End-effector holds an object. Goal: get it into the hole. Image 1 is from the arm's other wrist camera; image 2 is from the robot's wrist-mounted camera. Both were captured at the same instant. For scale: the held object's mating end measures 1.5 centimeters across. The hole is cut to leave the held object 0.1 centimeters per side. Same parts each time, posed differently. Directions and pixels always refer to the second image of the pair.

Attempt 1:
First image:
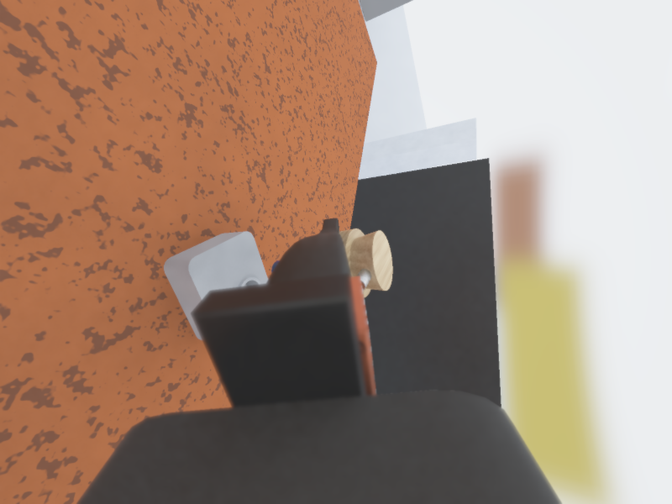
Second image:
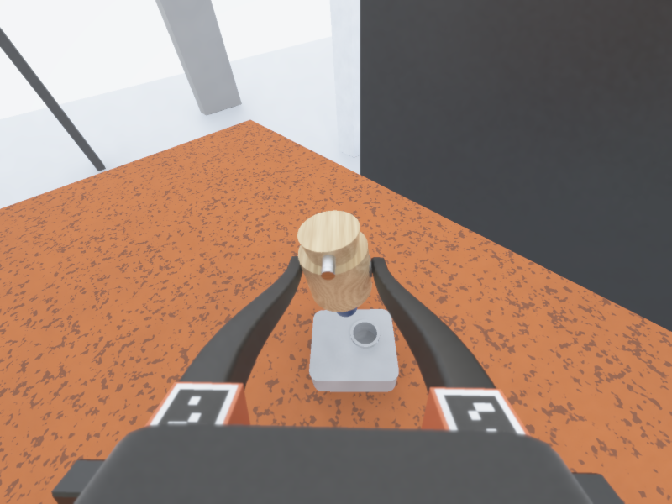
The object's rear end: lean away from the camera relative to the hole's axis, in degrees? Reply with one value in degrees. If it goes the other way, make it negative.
+1

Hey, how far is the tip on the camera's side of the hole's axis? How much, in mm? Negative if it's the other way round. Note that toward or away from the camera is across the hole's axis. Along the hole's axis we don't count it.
-7
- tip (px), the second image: [346, 307]

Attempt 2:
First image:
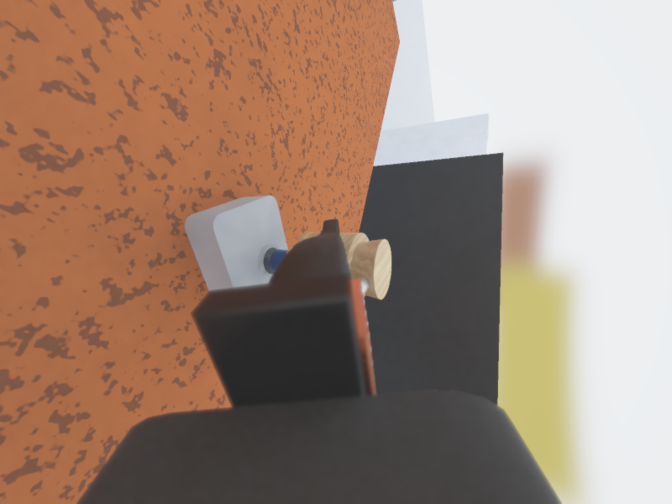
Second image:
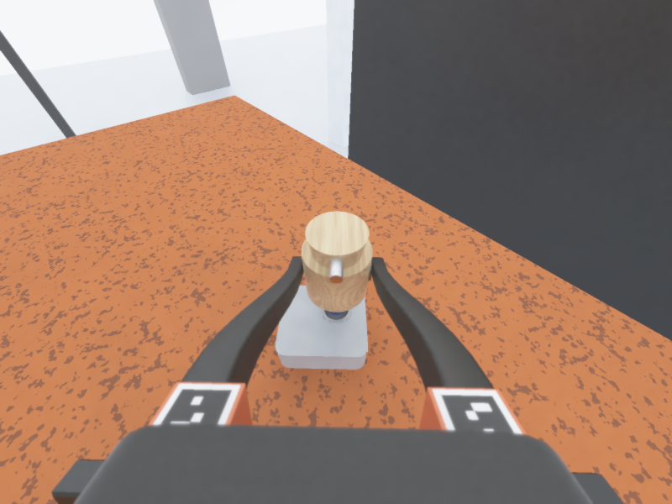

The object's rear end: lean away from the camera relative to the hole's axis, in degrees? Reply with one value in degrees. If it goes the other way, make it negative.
0

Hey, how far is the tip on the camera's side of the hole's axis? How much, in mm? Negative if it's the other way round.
0
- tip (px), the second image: [336, 305]

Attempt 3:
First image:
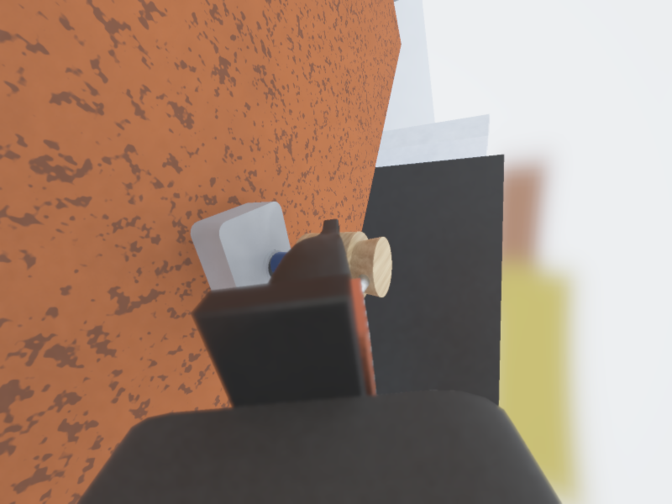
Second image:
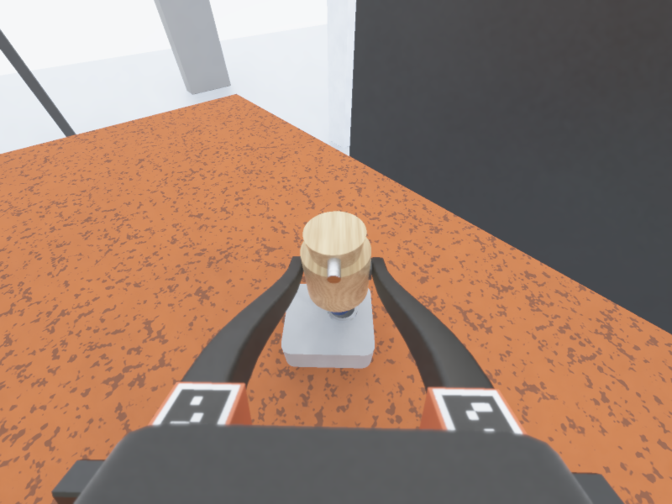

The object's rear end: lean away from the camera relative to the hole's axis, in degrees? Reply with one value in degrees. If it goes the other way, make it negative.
0

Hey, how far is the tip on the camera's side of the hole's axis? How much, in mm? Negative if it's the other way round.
0
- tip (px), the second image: [339, 305]

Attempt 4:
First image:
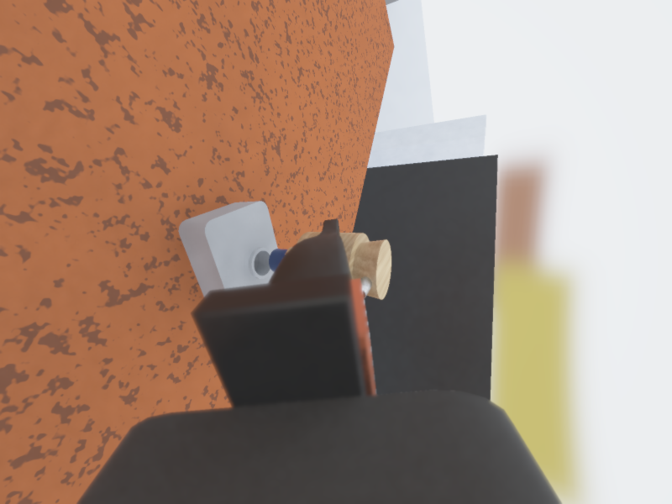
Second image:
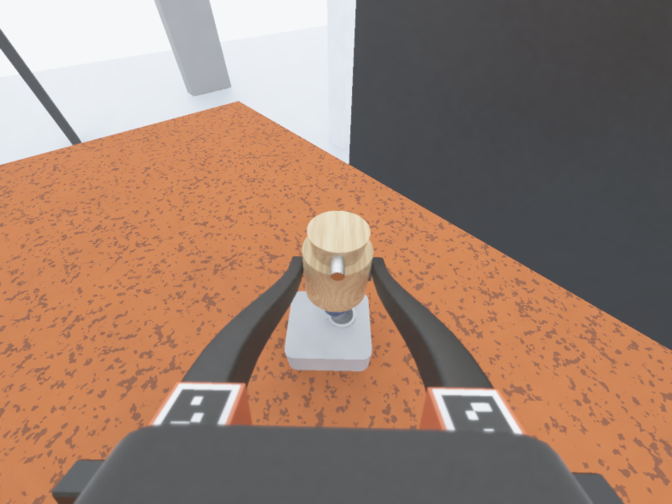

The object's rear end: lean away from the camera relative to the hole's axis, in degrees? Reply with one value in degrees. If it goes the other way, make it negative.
+2

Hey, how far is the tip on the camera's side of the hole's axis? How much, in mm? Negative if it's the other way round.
+4
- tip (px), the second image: [334, 307]

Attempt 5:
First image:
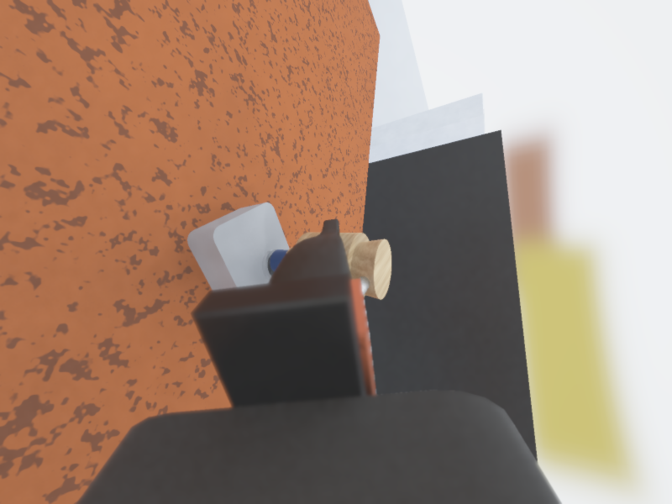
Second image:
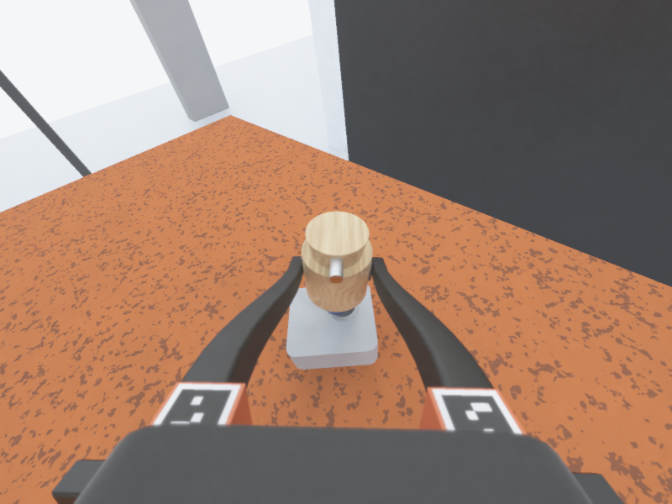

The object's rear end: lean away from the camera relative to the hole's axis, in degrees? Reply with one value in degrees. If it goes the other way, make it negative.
-2

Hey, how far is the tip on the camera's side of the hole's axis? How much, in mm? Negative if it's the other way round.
+1
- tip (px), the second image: [336, 305]

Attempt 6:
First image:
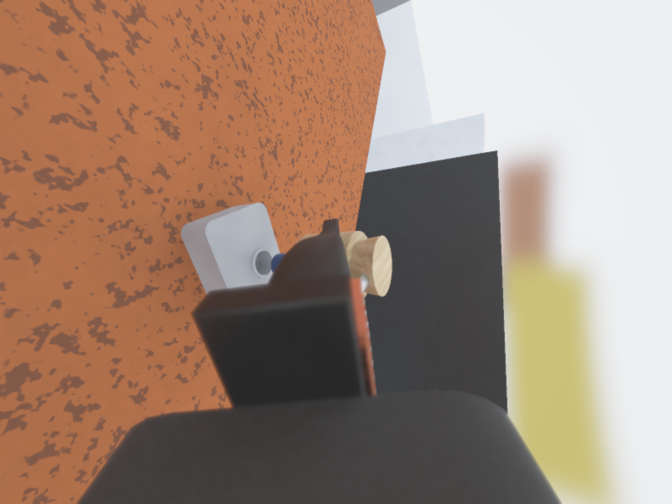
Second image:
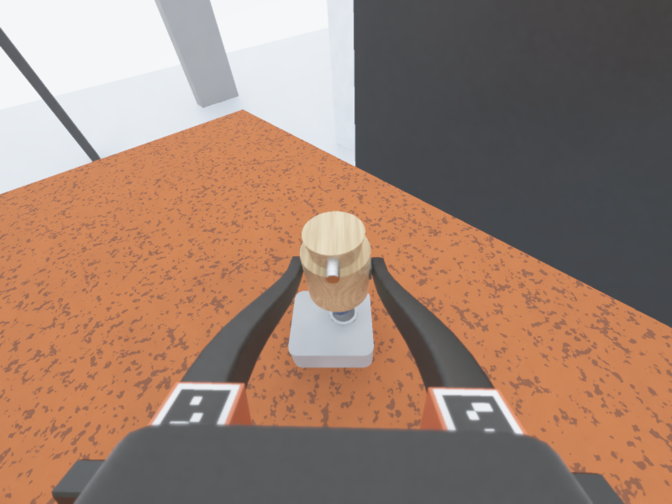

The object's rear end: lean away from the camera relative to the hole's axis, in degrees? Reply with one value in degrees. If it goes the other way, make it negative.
0

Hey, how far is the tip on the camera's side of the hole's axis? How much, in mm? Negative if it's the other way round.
+6
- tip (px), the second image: [340, 306]
